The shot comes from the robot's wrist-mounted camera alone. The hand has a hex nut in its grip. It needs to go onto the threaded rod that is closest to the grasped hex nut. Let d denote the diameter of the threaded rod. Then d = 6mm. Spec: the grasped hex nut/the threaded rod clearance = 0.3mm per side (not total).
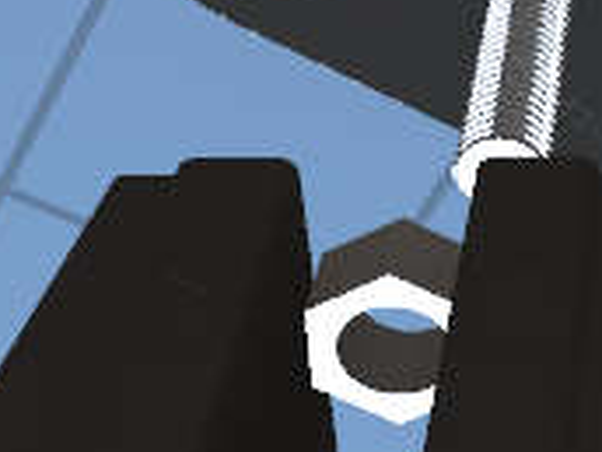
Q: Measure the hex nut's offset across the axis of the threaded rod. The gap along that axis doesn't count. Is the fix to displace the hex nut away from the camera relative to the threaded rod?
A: No
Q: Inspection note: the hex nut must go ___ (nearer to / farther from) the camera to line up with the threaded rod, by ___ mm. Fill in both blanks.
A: Nearer to, 3.8 mm
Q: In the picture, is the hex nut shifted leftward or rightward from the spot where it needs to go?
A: It's shifted leftward.
